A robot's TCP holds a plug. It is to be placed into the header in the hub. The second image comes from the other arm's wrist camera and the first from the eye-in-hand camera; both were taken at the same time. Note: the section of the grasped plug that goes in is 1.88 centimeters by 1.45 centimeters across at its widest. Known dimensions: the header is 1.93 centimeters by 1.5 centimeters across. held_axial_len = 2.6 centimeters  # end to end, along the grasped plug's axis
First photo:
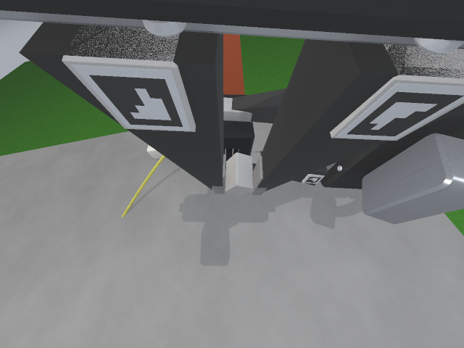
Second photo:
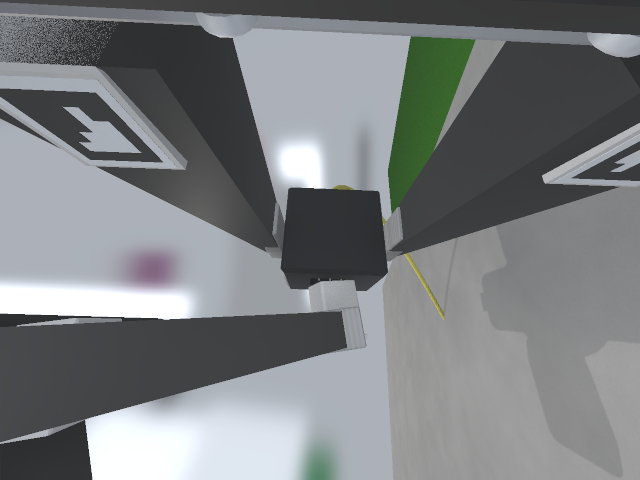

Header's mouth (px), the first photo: [229, 156]
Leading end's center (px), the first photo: [238, 159]
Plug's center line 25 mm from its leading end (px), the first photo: [238, 189]
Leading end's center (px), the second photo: [331, 283]
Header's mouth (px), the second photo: [328, 282]
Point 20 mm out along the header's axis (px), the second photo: [328, 323]
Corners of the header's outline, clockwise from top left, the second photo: [309, 278], [349, 279], [345, 285], [310, 284]
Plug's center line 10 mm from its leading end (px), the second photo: [334, 304]
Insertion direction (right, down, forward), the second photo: [0.02, -0.91, 0.40]
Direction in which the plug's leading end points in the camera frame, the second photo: [-0.13, -0.93, 0.35]
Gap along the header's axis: 2.4 mm
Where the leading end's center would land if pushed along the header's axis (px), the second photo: [331, 278]
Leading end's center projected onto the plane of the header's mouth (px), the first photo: [238, 156]
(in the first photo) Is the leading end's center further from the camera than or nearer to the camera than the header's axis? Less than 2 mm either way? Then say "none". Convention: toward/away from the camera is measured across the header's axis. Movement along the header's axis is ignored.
none
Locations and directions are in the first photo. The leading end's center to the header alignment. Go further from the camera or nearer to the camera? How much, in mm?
Nearer, 1.3 mm
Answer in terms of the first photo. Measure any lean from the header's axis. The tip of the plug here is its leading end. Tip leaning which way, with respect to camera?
Toward the camera.
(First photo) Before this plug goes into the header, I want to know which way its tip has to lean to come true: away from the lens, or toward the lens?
Away from the lens
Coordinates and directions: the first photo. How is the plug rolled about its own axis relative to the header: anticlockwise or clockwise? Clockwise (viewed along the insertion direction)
Clockwise
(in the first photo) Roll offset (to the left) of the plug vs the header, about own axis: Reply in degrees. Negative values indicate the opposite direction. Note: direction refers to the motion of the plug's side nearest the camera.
-24
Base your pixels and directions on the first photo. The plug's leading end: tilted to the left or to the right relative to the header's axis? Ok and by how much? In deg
Right, 4°
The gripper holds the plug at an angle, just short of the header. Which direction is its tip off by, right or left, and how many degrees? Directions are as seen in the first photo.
Right, 4 degrees
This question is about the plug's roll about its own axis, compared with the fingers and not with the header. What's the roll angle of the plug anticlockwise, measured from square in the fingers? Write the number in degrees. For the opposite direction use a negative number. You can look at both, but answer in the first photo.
-24
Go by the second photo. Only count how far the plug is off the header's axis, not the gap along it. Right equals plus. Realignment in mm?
-1.3 mm
